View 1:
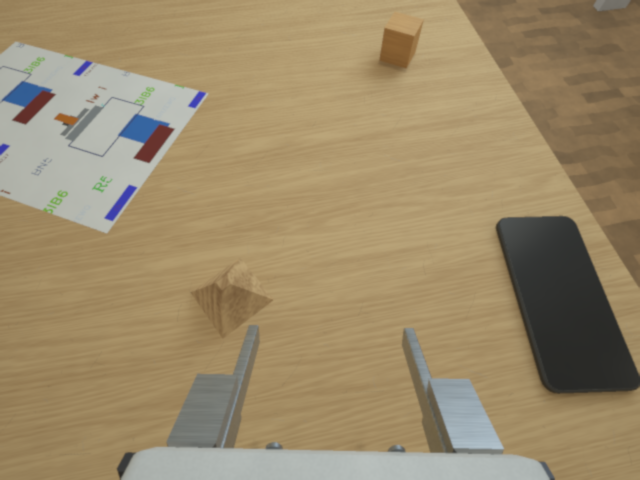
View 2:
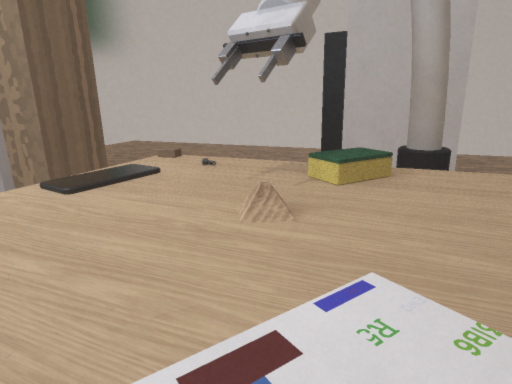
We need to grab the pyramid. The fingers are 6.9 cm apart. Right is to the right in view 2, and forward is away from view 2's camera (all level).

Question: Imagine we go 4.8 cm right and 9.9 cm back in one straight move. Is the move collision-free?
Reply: Yes
